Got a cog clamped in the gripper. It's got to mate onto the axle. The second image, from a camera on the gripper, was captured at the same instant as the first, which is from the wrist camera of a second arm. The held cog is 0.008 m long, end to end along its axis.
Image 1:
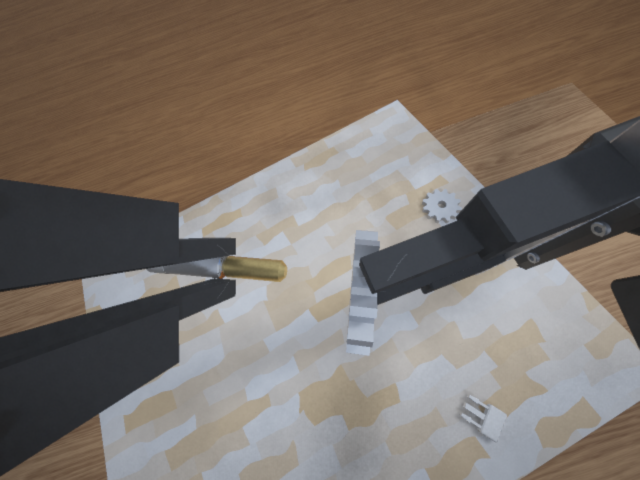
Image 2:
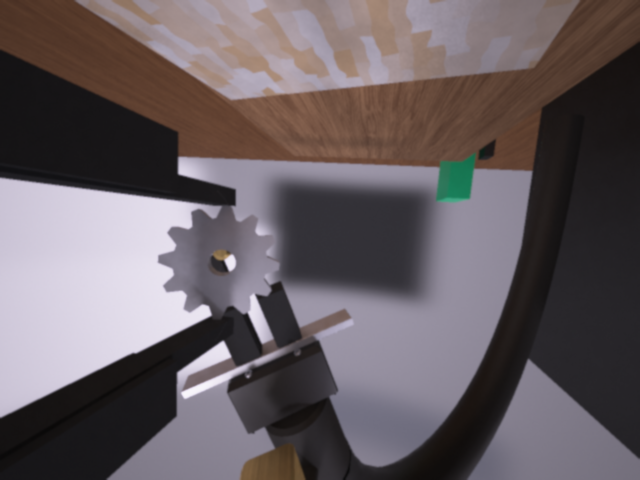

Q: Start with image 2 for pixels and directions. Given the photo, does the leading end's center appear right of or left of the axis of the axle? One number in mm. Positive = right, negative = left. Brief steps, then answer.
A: Leading end at [224, 260], axle at [221, 252]
Gap along the axis ≈ 27.5 mm
Pushed straight on, it lands at [230, 253]
Its miss has a component of 9.4 px right
Scale that way ≈ 1.96 px/mm
Offset = 9.4 / 1.96 = 4.8 mm
Answer: 4.8
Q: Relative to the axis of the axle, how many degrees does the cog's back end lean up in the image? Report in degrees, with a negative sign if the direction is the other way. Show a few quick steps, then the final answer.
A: Leading end at [224, 260]
10 mm back along its center line: [221, 263]
If it were straight, that would be at [220, 263]
The difference has a component of 0.1 px up in the image
At about 2.47 px/mm, that's 0.1 / 2.47 = 0.0 mm
Its back end leans asin(0.0 / 10) = 0° that way
Answer: 0
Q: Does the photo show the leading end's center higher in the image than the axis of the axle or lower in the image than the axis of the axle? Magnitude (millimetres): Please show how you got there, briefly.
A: Leading end at [224, 260], axle at [221, 252]
Gap along the axis ≈ 27.5 mm
Pushed straight on, it lands at [230, 253]
Its miss has a component of 1.8 px down in the image
Scale that way ≈ 1.85 px/mm
Offset = 1.8 / 1.85 = 1.0 mm
Answer: Lower, 1.0 mm
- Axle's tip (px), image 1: [285, 271]
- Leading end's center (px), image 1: [351, 288]
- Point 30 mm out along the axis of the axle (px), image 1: [358, 277]
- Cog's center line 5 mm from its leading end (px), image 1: [363, 290]
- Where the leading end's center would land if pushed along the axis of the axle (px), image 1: [283, 282]
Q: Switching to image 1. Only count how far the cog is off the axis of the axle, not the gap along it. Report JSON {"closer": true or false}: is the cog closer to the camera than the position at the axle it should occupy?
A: {"closer": true}
